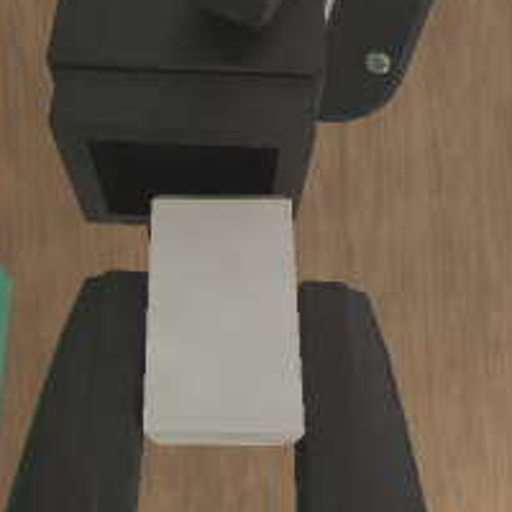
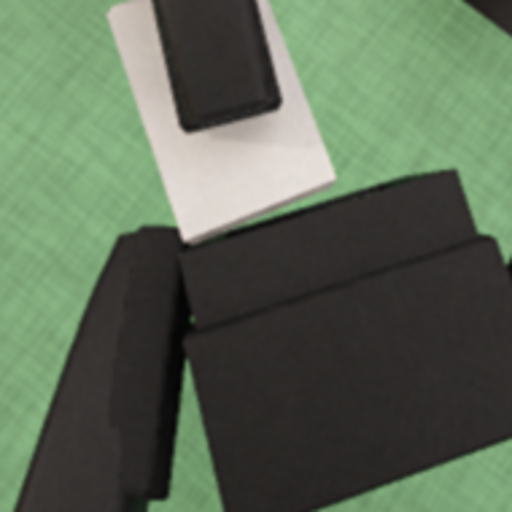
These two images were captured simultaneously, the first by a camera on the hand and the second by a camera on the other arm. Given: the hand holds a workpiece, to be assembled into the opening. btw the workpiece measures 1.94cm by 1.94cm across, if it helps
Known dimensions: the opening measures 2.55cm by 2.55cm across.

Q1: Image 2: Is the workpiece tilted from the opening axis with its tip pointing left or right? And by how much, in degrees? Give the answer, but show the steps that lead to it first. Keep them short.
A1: Tip at [261, 210]
10 mm back along its center line: [235, 138]
If it were straight, that would be at [241, 136]
The difference has a component of 6.4 px left
At about 7.55 px/mm, that's 6.4 / 7.55 = 0.8 mm
Its tail end leans asin(0.8 / 10) = 5° that way, so its tip points right
Final answer: Right, 5°
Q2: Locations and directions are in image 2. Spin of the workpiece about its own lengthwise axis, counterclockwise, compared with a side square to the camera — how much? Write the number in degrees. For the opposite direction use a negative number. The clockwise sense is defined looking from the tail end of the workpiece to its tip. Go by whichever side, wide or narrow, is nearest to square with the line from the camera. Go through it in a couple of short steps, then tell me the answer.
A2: Across its tip, its midline runs from [197, 237] to [323, 185]
Square to the camera, that would run from [197, 237] to [323, 185]
So it's rolled about 0°
Final answer: 0
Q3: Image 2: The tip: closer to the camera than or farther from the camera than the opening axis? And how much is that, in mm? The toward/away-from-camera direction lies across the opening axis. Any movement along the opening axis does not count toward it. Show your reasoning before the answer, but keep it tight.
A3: Image 2: tip at [261, 210], opening at [310, 208]
Image 1: tip at [221, 215], opening at [185, 184]
Let g be the gap along the axis, d the offset away from image 2's camera, and s the offset to the right in image 2
s ≈ -6.4 mm
In image 2 it looks 1.5 mm out along the axis: 1.0 g + 0.03 d = 1.5
In image 1 it looks 5.8 mm across the axis (right is positive): -1.0 d - 0.02 s = 5.8
Solving: g = 1.7 mm, d = -5.7 mm
Final answer: Closer, 5.7 mm
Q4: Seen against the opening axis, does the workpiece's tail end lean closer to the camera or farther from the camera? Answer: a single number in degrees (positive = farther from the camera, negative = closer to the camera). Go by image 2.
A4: -3
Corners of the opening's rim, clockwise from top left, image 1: [85, 139], [279, 148], [267, 221], [108, 213]
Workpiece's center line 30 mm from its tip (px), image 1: [222, 438]
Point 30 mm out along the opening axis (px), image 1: [168, 410]
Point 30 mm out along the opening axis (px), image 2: [252, 5]
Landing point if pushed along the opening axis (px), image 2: [265, 224]
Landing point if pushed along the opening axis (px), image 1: [221, 204]
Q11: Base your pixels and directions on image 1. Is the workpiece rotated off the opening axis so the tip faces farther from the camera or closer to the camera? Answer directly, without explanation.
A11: Closer
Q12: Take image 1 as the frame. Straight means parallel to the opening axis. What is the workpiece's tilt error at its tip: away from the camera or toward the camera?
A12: The tip is off by 5° toward the camera.
